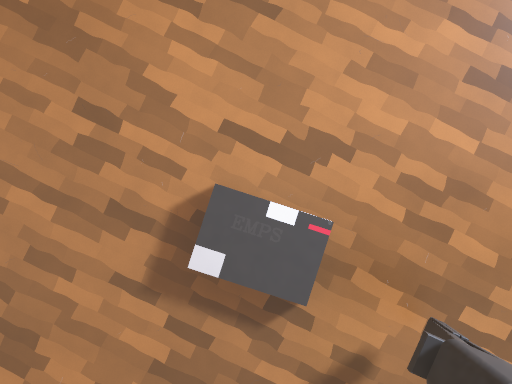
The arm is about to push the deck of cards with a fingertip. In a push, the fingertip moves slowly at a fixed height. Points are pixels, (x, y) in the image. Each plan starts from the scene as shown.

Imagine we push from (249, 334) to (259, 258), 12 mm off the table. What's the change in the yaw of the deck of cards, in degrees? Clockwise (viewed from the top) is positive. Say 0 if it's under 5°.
0

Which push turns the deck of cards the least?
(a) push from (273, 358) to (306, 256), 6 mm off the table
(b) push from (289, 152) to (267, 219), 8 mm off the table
(b)

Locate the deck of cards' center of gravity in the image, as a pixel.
(260, 243)
